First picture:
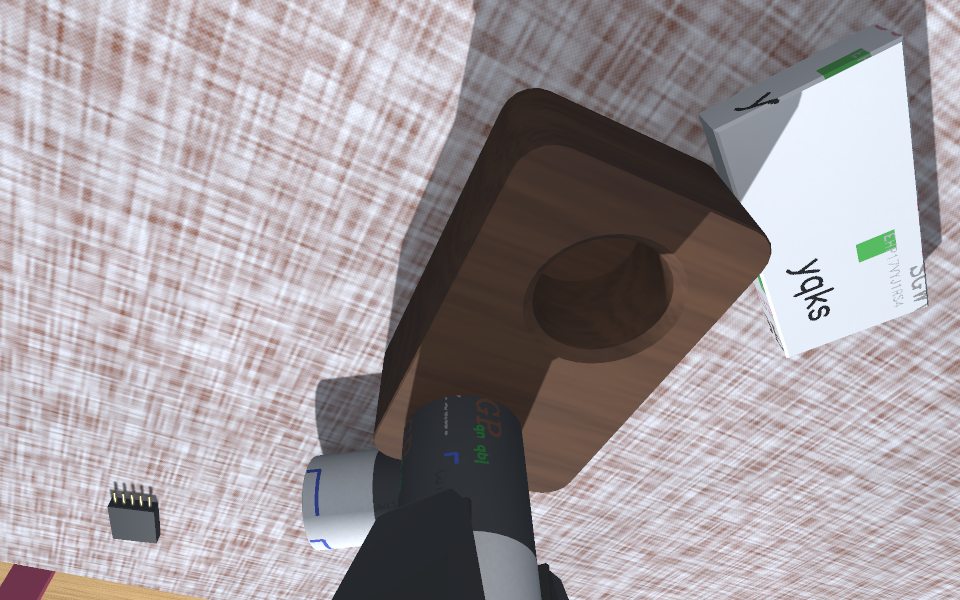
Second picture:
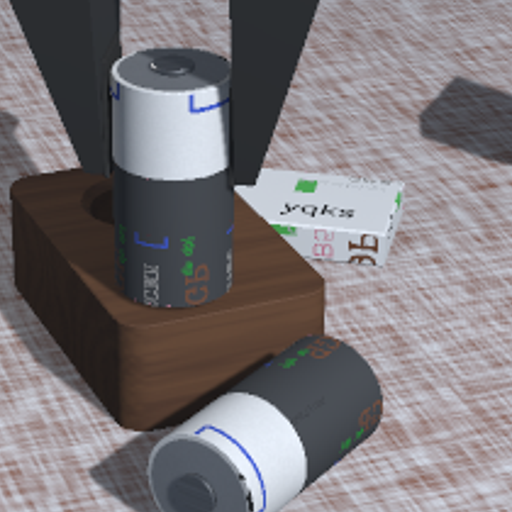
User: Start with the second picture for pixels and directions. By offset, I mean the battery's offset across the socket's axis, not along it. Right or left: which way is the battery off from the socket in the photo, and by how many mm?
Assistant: Right, 6.6 mm
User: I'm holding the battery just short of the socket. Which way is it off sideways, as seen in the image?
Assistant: Right.
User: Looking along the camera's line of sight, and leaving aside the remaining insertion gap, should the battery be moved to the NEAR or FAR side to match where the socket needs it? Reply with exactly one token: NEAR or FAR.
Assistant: FAR
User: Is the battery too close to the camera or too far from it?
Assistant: Too close
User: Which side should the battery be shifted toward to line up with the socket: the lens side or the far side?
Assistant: the far side
